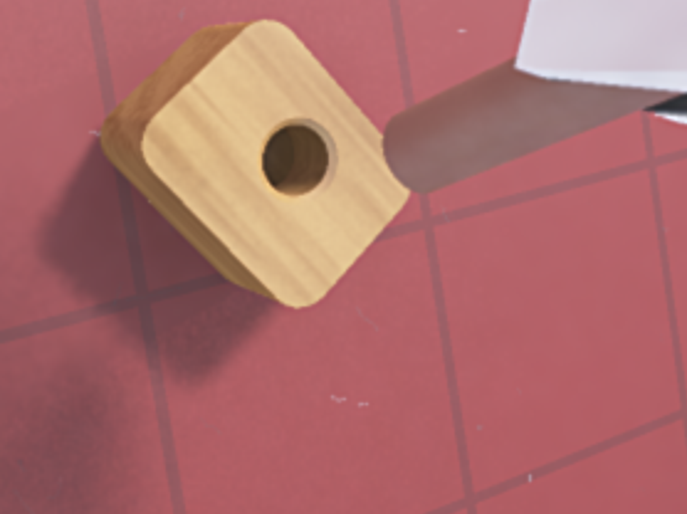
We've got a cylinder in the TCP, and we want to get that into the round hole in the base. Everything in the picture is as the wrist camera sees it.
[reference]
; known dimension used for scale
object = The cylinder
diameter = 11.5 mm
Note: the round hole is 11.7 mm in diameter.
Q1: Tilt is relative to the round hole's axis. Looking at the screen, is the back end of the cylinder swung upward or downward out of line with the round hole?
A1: upward

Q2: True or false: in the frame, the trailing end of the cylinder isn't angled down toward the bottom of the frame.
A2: True

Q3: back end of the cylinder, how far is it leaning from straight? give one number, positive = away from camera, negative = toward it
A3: +9°

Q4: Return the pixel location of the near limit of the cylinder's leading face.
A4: [383, 146]

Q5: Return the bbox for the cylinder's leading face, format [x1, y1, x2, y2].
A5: [383, 116, 443, 189]

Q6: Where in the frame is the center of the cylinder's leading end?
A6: [413, 152]

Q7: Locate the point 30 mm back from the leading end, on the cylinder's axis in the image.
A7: [573, 83]

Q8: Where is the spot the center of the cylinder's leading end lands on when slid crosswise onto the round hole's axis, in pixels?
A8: [420, 179]

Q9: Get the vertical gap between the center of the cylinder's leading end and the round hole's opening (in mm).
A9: 41.2 mm

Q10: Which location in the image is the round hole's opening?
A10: [298, 160]

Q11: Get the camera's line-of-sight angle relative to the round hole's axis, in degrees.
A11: 23°

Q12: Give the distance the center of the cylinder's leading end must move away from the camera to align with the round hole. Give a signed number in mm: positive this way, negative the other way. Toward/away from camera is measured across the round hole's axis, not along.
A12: 1.5

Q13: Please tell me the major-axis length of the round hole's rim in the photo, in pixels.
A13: 73 px

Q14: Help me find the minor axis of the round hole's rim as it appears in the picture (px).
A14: 67 px
